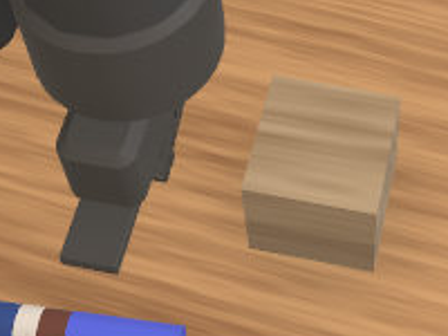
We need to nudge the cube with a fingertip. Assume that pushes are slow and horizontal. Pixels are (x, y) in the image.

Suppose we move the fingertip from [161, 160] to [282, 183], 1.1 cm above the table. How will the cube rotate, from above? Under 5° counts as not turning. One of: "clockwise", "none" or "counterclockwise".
none
